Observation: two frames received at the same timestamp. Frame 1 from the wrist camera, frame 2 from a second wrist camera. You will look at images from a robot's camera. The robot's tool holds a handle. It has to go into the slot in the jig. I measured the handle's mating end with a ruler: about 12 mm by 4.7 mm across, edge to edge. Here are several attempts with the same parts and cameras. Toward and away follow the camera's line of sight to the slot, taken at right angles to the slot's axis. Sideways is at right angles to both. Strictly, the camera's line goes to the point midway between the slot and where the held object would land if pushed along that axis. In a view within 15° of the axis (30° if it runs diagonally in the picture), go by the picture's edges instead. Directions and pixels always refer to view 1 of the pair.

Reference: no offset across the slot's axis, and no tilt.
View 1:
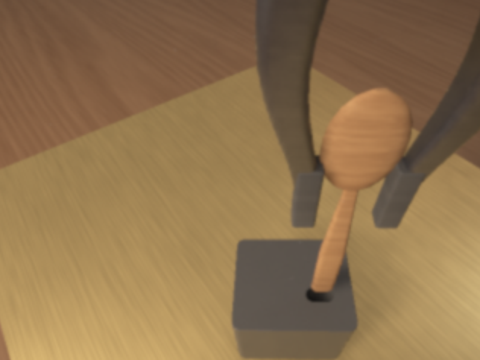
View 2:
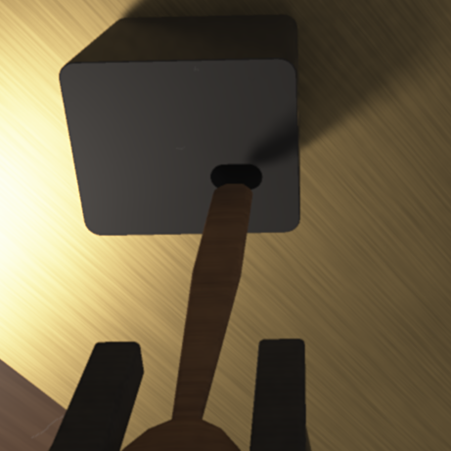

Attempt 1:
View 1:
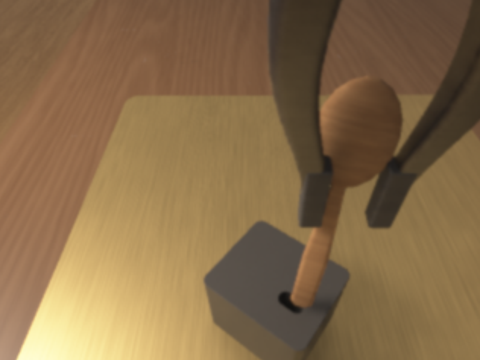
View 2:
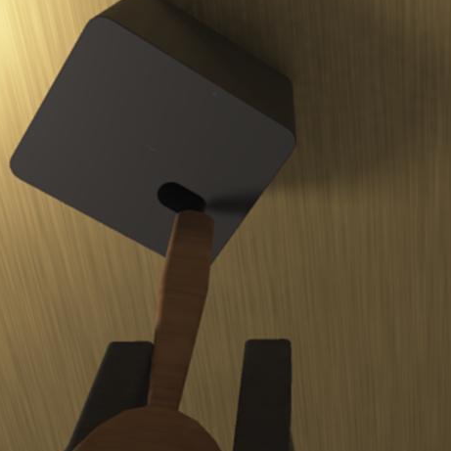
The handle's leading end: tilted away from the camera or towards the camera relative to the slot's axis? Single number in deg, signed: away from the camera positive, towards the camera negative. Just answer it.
-6
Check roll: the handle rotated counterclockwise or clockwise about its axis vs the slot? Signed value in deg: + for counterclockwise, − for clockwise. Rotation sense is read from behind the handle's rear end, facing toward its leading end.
+19
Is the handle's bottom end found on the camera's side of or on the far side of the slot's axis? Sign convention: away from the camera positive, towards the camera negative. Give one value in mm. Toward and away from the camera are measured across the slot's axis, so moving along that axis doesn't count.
-1.7
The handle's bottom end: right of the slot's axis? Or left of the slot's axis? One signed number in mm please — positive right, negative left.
+5.4

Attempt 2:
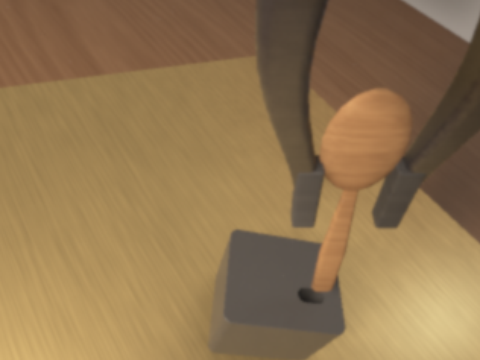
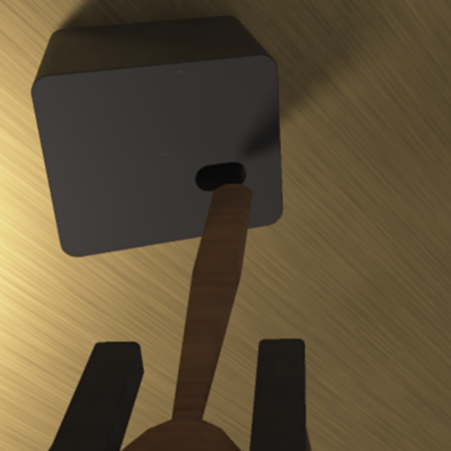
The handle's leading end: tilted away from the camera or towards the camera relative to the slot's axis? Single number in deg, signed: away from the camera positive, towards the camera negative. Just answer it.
+11
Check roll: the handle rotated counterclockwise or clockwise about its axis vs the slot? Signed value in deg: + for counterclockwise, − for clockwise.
0
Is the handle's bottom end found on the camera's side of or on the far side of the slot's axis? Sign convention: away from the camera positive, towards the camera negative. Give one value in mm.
+1.8
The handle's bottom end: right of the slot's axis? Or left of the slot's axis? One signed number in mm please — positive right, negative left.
+1.8

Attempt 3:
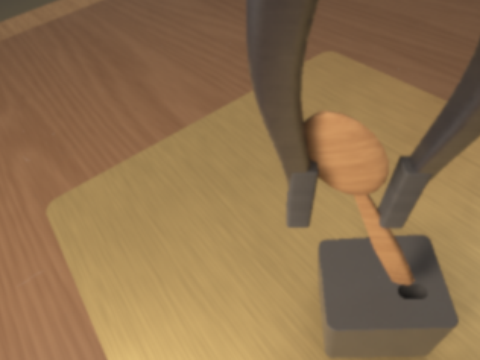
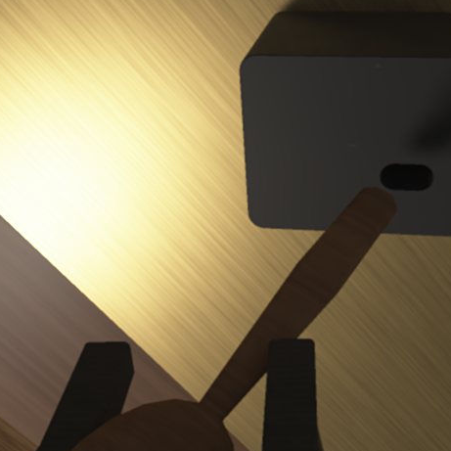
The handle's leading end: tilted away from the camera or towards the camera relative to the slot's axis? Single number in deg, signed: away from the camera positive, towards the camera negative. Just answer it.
+14
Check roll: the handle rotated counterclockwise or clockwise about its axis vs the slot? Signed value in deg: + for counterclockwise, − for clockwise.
-20
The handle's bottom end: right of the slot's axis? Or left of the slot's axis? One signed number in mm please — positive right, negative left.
-6.2
